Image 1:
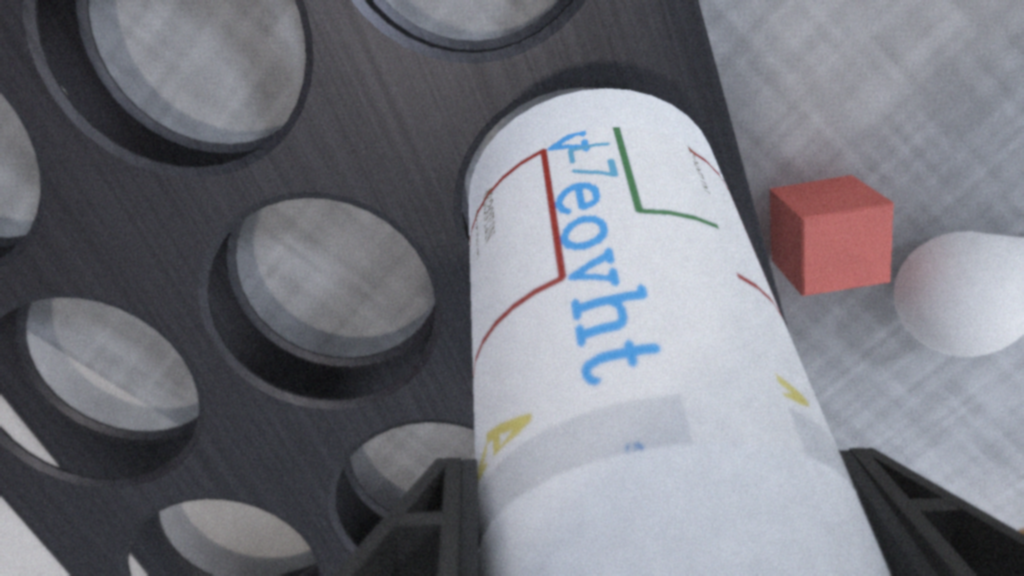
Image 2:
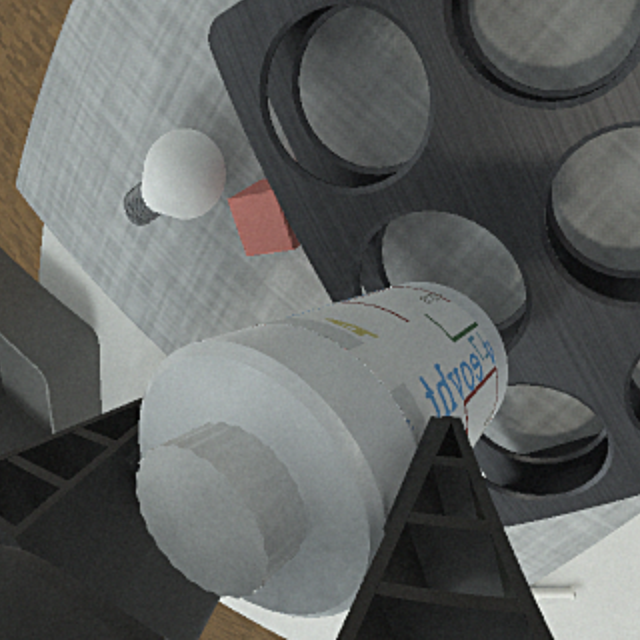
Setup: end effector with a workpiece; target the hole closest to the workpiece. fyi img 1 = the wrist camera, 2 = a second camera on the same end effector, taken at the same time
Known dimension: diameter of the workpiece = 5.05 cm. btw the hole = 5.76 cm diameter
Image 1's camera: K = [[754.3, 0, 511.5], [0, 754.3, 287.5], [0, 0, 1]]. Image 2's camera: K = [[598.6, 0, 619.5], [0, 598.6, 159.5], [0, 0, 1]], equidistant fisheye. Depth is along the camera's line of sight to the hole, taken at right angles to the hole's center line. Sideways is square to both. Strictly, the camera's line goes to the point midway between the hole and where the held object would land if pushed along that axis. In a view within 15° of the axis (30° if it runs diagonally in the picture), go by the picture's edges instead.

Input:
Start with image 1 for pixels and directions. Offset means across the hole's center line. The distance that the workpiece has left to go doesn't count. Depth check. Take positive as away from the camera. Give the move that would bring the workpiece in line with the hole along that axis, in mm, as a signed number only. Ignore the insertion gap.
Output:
+11.2

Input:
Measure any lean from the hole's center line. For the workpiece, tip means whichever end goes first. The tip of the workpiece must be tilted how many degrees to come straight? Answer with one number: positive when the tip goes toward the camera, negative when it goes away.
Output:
-20°

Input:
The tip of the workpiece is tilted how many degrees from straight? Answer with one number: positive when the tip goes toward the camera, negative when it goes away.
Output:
+20°
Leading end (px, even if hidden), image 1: x=590, y=192
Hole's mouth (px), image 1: x=580, y=209
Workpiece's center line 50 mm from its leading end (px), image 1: x=631, y=384
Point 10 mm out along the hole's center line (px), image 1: x=585, y=224
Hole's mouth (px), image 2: x=439, y=294
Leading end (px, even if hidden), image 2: x=428, y=363
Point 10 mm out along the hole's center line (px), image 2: x=431, y=309
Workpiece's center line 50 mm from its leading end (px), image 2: x=358, y=413
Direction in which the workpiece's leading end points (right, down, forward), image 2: [0.02, 0.09, 1.00]
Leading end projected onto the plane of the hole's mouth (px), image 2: x=445, y=325
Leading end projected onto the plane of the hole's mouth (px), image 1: x=579, y=162

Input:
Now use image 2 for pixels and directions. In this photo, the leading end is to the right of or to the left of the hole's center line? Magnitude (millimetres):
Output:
Right, 6.5 mm
